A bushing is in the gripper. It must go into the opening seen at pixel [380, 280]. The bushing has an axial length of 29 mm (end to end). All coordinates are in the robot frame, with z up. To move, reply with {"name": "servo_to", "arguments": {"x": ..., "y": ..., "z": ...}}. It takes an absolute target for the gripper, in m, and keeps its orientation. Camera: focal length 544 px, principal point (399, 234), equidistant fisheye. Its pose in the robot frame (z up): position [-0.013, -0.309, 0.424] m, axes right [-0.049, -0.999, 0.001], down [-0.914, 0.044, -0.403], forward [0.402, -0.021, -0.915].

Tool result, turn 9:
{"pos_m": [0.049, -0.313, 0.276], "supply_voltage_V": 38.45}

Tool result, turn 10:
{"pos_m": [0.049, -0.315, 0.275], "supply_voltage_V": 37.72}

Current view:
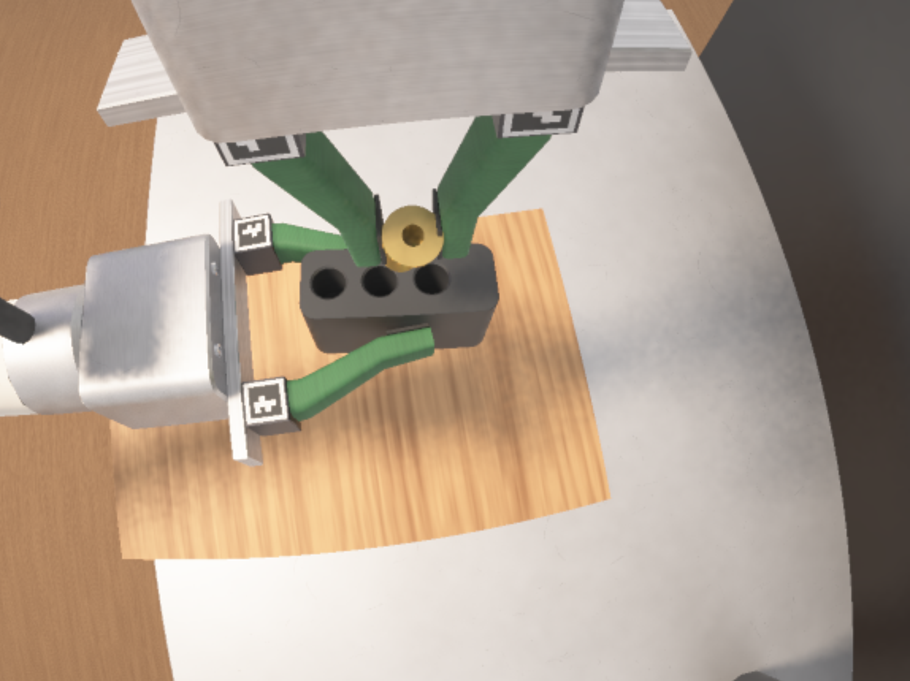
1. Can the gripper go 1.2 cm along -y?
{"name": "servo_to", "arguments": {"x": 0.049, "y": -0.327, "z": 0.275}}
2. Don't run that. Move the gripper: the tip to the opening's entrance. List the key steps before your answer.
Now at [0.049, -0.315, 0.275]
Move by [0.002, 0.007, -0.031]
x: 0.049 + 0.002 = 0.051
y: -0.315 + 0.007 = -0.308
z: 0.275 - 0.031 = 0.244
Answer: {"name": "servo_to", "arguments": {"x": 0.051, "y": -0.308, "z": 0.244}}
